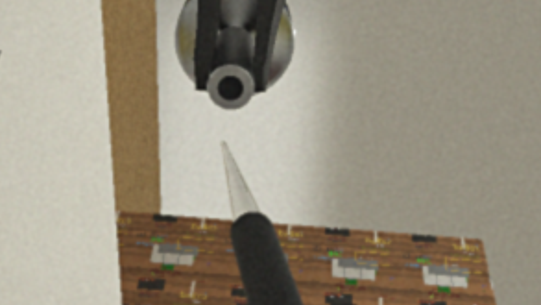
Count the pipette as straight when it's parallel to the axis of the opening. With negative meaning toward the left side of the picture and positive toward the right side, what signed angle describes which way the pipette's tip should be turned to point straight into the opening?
+8°

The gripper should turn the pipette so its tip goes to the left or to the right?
So the tip goes to the right.

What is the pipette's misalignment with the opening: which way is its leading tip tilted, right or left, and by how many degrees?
Left, 8 degrees

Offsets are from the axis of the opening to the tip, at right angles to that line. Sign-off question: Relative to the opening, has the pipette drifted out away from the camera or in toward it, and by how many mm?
Out away from the camera, 7.3 mm

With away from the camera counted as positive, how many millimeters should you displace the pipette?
-7.3 mm

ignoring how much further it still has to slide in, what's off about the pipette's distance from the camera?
it's too far
